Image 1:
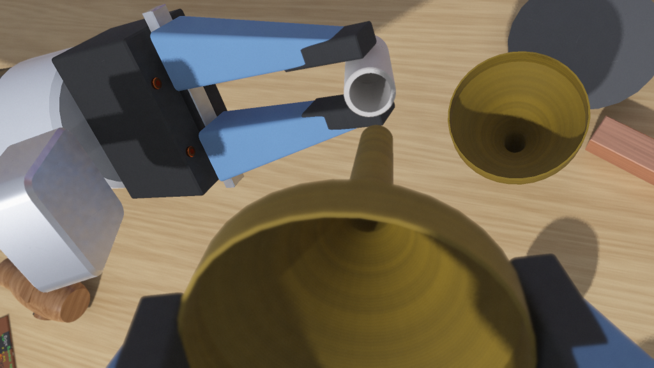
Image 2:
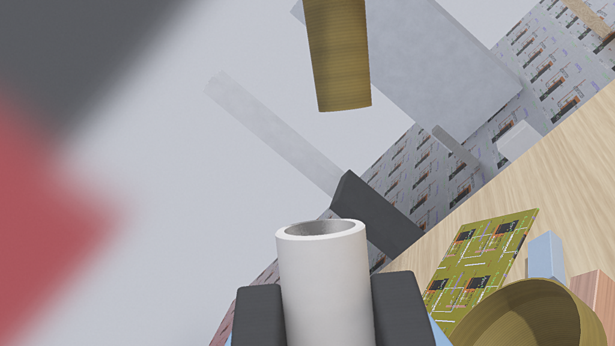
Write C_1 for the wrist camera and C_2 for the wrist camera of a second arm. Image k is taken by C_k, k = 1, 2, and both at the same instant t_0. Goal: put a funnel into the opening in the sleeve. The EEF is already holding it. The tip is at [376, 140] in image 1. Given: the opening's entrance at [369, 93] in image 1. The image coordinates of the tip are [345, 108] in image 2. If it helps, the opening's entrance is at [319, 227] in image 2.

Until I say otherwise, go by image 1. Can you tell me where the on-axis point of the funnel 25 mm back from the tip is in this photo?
[371, 178]

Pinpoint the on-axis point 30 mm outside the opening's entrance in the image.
[372, 128]

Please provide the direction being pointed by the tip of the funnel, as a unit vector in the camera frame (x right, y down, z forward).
[0.13, -0.50, 0.86]

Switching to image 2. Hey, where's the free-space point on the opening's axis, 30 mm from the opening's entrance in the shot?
[304, 77]

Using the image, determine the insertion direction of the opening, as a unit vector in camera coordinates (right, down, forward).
[0.10, 0.99, 0.09]

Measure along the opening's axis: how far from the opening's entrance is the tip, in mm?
23.2 mm

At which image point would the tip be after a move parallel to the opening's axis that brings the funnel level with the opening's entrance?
[356, 224]

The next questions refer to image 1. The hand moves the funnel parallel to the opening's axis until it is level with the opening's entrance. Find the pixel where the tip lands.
[374, 112]

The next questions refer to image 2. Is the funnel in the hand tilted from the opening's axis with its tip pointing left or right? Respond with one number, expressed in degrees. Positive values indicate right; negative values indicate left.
1

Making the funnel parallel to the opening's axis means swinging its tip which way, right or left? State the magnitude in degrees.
left, 1°

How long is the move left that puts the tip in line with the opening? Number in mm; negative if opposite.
7.3

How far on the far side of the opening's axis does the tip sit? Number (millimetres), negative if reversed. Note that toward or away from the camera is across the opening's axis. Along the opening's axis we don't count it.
-0.2

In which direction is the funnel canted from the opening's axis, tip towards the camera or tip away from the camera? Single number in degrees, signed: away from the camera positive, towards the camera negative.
5

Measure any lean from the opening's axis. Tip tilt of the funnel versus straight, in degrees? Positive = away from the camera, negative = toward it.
+5°

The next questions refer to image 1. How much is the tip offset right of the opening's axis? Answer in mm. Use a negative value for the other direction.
1.0

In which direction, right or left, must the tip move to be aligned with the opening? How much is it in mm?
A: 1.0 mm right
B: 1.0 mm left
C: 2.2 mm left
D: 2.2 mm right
B
